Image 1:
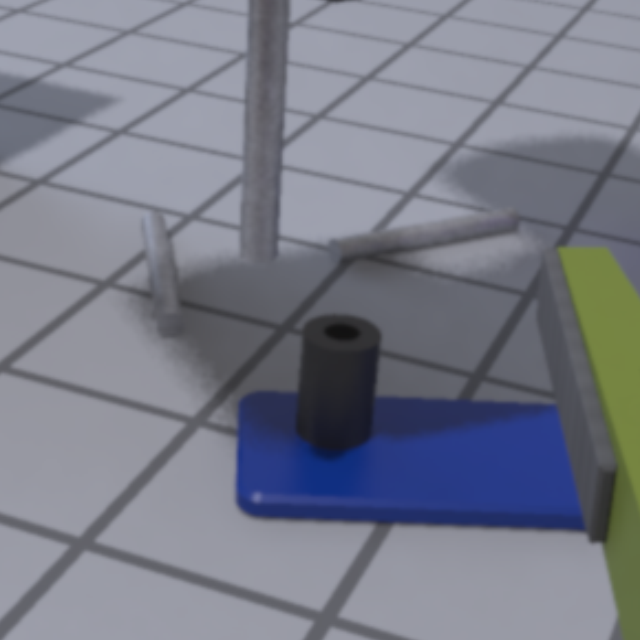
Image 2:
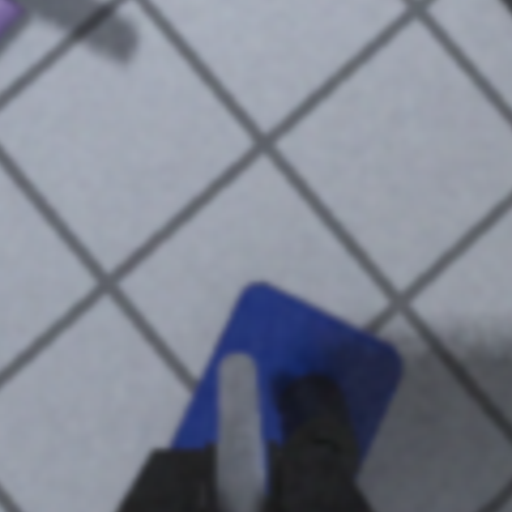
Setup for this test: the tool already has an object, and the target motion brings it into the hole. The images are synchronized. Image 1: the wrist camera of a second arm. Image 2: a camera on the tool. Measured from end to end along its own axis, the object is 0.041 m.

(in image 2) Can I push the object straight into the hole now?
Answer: Not yet. Shift the object 9.8 mm right and 21.5 mm away from the camera. Then push it straight in.
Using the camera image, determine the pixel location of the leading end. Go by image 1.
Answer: (258, 253)
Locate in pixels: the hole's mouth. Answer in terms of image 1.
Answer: (342, 332)
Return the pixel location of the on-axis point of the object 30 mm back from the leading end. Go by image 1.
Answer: (269, 7)
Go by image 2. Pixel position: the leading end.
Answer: (237, 372)
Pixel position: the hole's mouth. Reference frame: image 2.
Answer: (322, 458)
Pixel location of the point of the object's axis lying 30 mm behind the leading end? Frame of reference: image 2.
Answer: (241, 490)
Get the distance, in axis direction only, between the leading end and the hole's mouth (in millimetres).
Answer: 20.6 mm
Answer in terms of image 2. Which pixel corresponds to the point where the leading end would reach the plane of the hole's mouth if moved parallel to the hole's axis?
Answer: (235, 314)
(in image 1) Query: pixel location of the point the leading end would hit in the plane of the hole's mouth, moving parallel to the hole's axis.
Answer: (249, 402)
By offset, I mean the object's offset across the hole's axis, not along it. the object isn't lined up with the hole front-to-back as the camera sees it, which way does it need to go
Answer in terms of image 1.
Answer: back, away from the camera
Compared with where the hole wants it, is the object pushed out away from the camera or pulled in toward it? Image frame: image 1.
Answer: Pulled in
